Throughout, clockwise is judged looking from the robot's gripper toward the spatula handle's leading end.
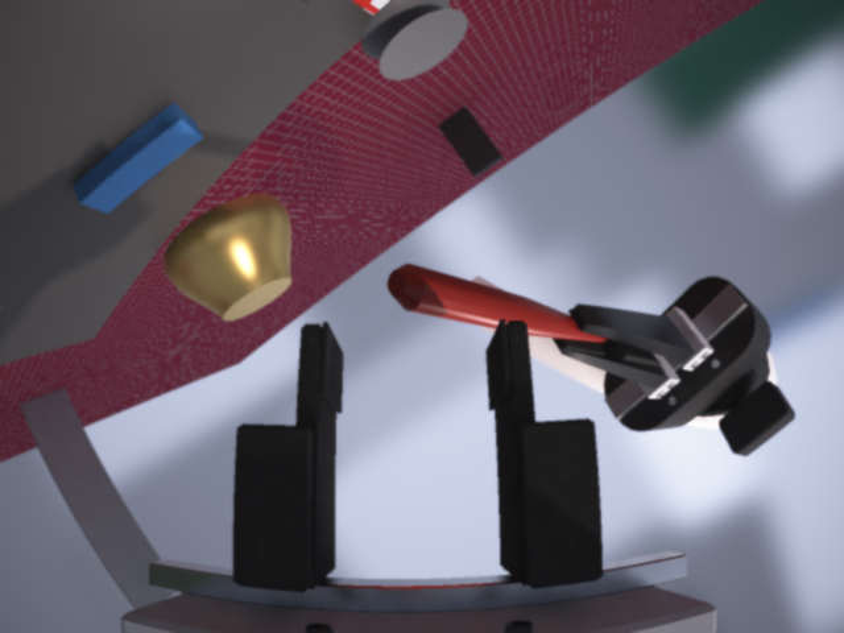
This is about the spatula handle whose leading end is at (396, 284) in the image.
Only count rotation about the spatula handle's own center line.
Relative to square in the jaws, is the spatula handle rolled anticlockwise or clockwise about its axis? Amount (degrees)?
Clockwise, 12 degrees
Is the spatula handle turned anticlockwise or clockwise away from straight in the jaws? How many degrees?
Clockwise, 12 degrees
